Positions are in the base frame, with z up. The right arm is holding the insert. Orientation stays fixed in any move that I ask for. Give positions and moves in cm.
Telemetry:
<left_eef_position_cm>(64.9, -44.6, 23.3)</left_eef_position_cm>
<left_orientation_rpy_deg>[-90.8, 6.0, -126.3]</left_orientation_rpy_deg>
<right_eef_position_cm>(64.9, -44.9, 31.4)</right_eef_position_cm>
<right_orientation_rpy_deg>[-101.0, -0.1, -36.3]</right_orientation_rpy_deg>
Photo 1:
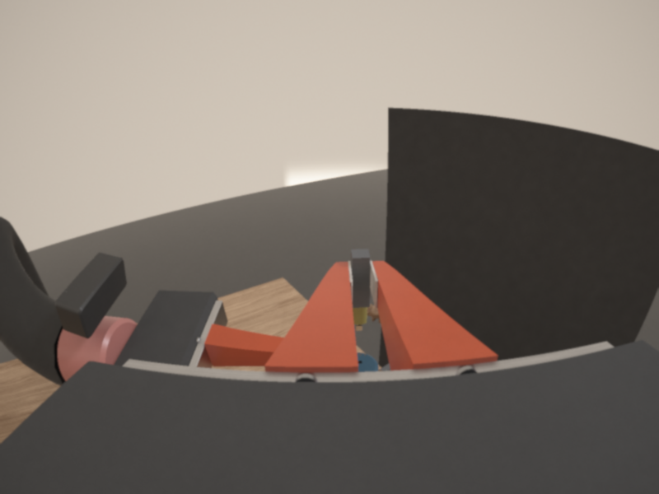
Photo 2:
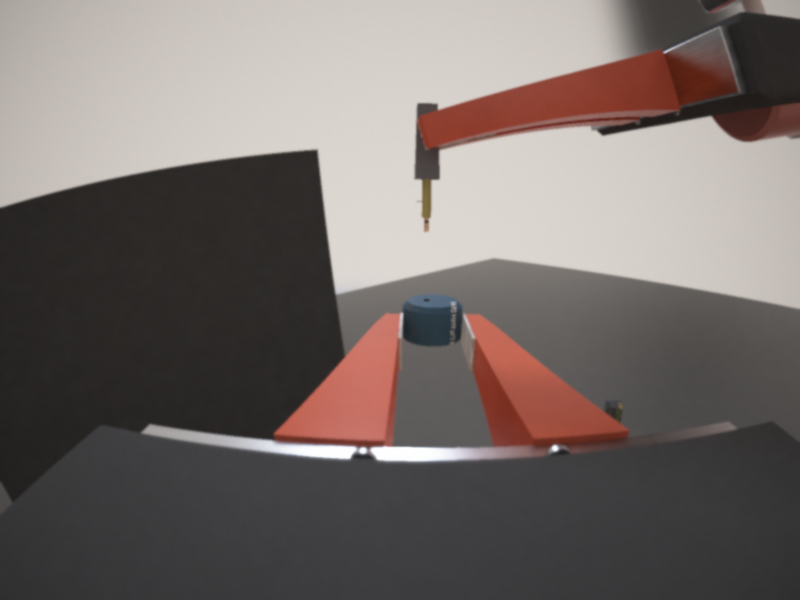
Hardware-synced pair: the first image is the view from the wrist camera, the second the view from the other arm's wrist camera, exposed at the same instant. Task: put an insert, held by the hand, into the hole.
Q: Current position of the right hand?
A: (64.9, -44.9, 31.4)
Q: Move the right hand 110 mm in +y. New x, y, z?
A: (64.9, -33.9, 31.4)
